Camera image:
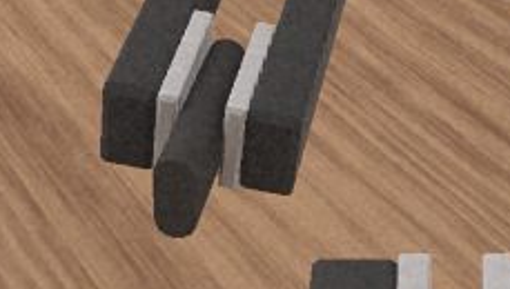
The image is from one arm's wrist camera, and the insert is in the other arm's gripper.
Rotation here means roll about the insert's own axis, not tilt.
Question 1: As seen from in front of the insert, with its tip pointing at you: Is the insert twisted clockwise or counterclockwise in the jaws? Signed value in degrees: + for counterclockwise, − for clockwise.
8
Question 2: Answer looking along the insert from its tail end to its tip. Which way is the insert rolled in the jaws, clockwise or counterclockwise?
clockwise
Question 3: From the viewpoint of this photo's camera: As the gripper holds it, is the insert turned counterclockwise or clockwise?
counterclockwise
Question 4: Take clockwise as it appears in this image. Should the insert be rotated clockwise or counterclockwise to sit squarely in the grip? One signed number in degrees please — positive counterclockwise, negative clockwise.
-8
